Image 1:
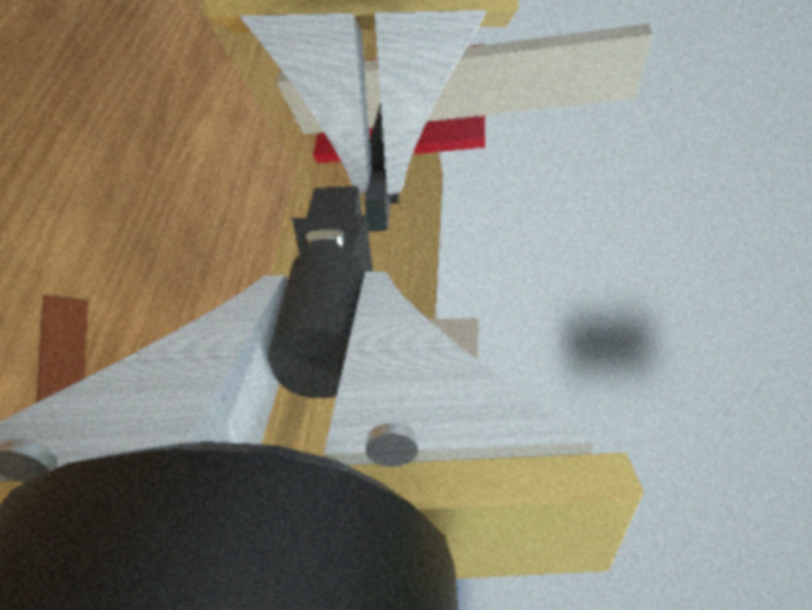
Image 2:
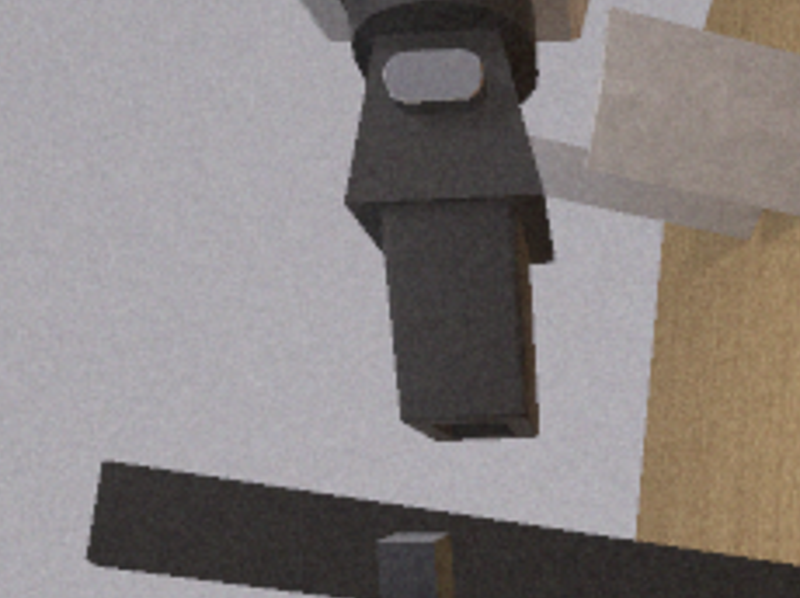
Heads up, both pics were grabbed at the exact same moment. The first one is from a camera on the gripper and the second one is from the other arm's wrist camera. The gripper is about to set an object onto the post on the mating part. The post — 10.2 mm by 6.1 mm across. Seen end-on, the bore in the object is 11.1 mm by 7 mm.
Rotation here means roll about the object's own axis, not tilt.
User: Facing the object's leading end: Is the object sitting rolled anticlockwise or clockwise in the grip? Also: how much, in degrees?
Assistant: 0 degrees
